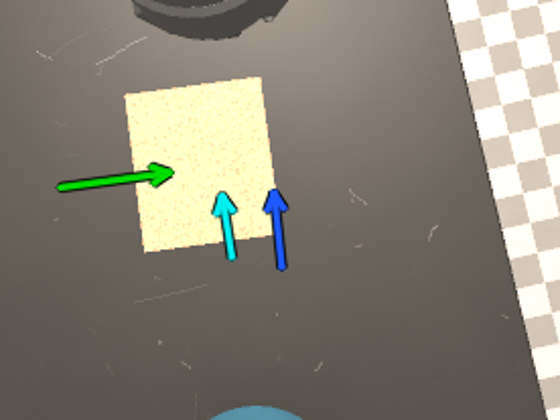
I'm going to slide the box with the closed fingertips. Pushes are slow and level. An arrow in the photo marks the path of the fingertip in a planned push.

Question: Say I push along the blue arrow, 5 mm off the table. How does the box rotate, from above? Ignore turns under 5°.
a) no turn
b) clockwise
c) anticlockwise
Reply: c
